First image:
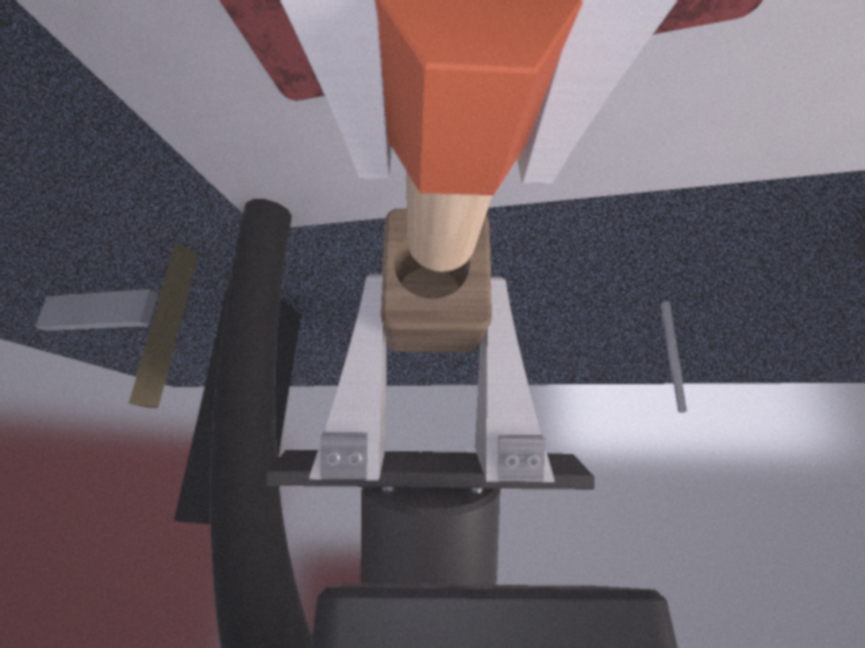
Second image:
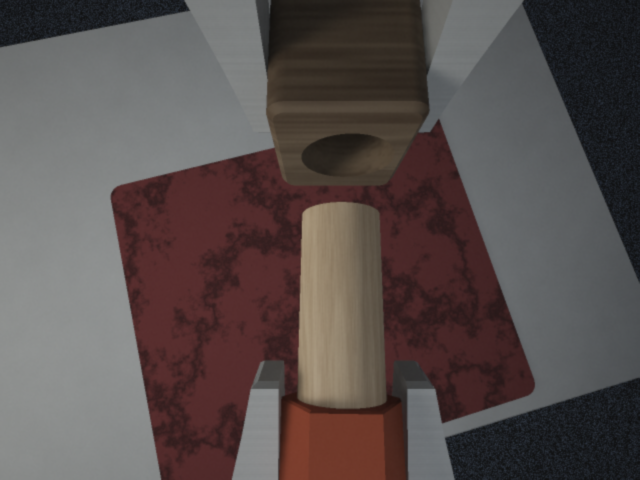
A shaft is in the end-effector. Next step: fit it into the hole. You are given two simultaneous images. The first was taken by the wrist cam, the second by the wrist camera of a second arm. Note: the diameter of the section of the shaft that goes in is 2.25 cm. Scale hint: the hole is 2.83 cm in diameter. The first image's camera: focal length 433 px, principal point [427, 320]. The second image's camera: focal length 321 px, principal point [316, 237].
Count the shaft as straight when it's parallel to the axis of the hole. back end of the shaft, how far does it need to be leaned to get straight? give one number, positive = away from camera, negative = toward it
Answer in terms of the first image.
+2.2°

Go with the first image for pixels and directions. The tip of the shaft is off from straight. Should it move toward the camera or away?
toward

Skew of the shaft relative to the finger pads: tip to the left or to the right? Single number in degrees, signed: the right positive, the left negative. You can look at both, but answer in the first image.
-0.9

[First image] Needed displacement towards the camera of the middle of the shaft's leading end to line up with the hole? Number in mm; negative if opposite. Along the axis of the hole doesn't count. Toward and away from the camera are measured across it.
+0.2

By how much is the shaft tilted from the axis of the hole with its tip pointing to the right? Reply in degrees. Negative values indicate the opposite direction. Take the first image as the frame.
-1.0
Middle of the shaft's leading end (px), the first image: [441, 239]
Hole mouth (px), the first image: [431, 263]
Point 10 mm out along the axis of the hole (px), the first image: [432, 250]
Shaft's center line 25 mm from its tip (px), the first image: [447, 198]
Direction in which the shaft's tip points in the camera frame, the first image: [-0.04, 0.26, 0.96]
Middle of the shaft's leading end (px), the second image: [340, 216]
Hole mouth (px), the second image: [347, 158]
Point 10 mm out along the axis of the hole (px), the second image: [348, 188]
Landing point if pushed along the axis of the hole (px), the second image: [339, 158]
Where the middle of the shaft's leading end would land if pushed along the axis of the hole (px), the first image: [438, 263]
